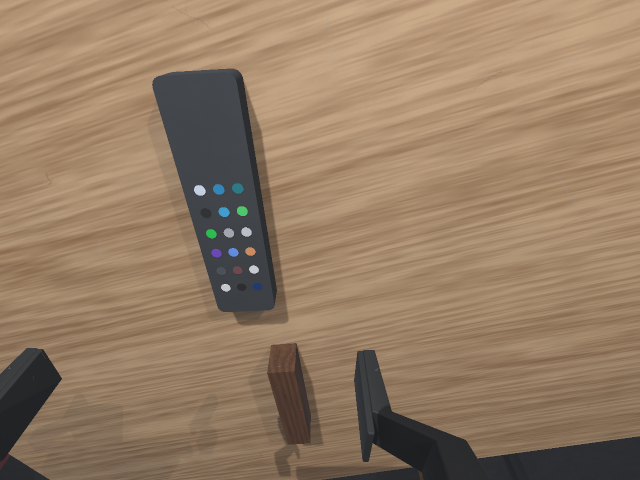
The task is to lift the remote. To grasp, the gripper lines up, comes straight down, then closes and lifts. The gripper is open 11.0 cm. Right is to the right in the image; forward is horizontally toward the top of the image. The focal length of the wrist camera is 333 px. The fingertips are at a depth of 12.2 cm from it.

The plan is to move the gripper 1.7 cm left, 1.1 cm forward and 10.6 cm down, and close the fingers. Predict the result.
The fingers miss it, and close on air.
